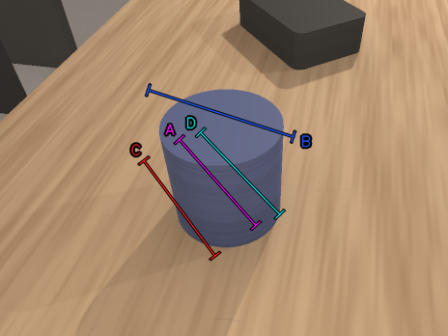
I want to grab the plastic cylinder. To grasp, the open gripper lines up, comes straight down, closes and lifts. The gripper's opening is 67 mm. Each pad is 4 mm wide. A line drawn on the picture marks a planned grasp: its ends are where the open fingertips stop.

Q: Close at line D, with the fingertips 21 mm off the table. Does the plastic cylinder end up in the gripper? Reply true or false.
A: true
